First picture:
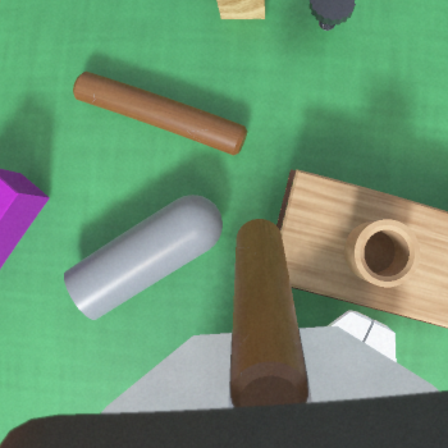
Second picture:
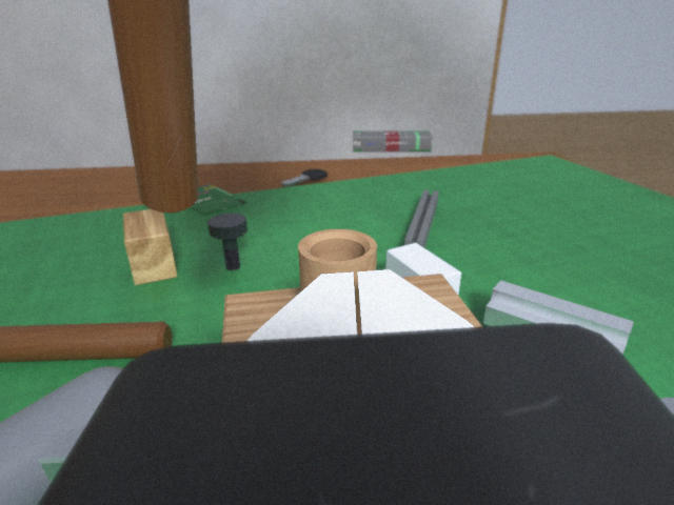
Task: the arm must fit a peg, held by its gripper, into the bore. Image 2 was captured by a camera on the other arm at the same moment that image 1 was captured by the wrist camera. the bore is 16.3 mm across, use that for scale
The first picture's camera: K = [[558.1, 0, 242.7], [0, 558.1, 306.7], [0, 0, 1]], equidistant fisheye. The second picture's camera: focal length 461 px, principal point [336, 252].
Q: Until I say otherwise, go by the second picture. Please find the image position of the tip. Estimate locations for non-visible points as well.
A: [170, 199]
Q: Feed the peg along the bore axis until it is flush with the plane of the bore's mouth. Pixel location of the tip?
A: [183, 269]
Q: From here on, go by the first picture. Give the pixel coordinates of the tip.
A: [259, 238]
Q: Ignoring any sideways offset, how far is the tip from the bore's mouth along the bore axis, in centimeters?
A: 2.0 cm
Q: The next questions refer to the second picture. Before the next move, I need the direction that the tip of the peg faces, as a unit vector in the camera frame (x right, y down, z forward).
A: [-0.17, 0.70, 0.69]
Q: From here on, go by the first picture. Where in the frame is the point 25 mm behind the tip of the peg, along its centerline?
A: [261, 271]
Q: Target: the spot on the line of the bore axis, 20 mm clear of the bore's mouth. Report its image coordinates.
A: [401, 255]
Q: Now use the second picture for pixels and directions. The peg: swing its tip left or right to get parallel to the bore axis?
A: right
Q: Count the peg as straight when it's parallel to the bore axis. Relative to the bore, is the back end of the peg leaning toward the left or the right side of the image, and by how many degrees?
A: Toward the right side, 7 degrees
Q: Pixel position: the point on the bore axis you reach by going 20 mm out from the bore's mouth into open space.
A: [336, 180]
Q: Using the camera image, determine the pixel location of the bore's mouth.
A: [337, 245]
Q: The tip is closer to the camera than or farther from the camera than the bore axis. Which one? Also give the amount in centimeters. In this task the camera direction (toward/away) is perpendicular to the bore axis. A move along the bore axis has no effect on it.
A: 0.6 cm closer
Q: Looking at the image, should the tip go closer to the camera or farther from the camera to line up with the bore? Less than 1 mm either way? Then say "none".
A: farther
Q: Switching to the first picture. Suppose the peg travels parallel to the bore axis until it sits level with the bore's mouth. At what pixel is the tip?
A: [260, 238]
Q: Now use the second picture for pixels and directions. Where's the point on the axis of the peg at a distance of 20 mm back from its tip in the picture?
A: [162, 129]
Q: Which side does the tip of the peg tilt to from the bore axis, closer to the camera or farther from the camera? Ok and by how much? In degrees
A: 19 degrees farther
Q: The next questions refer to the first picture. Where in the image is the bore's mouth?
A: [387, 253]
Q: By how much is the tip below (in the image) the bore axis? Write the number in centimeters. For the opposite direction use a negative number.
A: -0.5
